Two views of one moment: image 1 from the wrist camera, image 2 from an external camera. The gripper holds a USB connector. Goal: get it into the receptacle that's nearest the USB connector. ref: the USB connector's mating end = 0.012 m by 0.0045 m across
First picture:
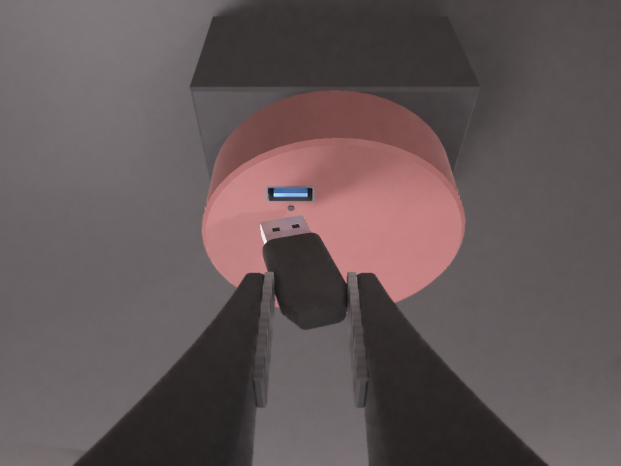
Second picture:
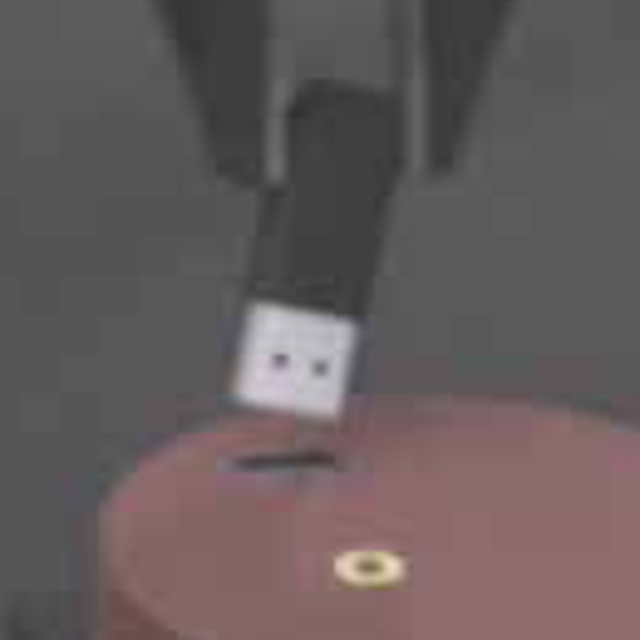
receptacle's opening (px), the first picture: [290, 194]
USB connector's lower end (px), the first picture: [282, 225]
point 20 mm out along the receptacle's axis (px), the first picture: [288, 248]
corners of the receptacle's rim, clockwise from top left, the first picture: [267, 187], [312, 187], [312, 200], [268, 200]
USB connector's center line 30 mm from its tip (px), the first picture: [310, 289]
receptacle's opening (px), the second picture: [288, 462]
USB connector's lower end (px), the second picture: [284, 409]
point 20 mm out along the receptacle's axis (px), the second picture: [297, 309]
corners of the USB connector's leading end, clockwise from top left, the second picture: [231, 398], [323, 415], [336, 419], [244, 402]
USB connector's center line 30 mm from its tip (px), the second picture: [335, 163]
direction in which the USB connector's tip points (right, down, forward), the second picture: [-0.20, 0.98, -0.06]
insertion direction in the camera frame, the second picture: [-0.07, 0.95, 0.31]
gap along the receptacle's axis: 8.7 mm
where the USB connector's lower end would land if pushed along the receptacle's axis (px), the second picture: [280, 475]
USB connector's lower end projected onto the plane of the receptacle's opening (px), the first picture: [283, 202]
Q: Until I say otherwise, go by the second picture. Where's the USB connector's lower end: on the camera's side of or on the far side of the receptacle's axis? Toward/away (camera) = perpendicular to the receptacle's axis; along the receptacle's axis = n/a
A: camera's side
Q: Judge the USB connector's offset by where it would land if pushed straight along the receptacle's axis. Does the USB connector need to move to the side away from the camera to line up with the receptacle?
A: Yes
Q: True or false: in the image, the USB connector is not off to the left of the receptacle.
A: False
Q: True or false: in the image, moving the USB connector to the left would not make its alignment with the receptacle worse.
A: False
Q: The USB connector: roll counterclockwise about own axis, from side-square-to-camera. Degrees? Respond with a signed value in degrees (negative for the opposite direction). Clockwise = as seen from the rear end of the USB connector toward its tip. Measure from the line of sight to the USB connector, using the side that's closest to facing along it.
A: 21.3
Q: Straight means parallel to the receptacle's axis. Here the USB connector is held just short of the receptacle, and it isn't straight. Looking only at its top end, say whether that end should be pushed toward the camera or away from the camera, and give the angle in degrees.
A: Toward the camera, 21.5°
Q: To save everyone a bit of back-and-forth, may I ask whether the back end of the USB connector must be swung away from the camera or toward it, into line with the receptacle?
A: Toward
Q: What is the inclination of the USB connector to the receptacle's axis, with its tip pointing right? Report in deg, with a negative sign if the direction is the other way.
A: -8.5
